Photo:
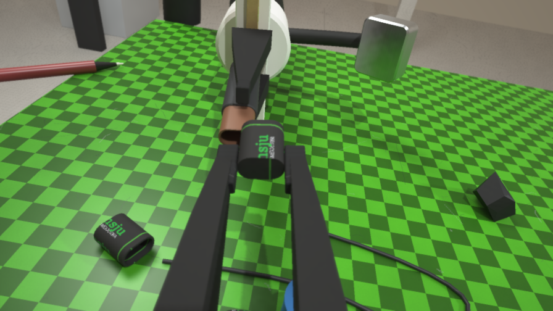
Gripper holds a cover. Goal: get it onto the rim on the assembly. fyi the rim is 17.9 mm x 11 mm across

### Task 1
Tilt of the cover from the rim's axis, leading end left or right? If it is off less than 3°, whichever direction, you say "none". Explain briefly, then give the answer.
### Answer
Leading end at [262, 130]
20 mm back along its center line: [261, 159]
If it were straight, that would be at [261, 157]
The difference has a component of 0.2 px right
At about 2.18 px/mm, that's 0.2 / 2.18 = 0.1 mm
Its rear end leans asin(0.1 / 20) = 0° that way
Final answer: none
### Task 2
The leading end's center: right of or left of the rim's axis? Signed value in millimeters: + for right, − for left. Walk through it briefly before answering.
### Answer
Leading end at [262, 130], rim at [235, 138]
Gap along the axis ≈ 0.5 mm
Pushed straight on, it lands at [262, 129]
Its miss has a component of 26.0 px right
Scale that way ≈ 1.97 px/mm
Offset = 26.0 / 1.97 = 13.2 mm
Final answer: 13.2
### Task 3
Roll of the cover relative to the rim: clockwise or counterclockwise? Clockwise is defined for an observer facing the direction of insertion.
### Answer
counterclockwise
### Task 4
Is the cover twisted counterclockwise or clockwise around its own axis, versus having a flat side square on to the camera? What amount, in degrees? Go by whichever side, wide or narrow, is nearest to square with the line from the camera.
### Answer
3° counterclockwise
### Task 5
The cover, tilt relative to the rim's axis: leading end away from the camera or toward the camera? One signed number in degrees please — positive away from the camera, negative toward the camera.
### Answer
-3
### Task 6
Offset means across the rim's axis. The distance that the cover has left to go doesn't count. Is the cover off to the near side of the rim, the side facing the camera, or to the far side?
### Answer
near
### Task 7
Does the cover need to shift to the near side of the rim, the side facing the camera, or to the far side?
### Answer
far
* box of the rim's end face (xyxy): [218, 129, 253, 146]
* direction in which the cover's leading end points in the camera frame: [0.00, -0.71, 0.70]
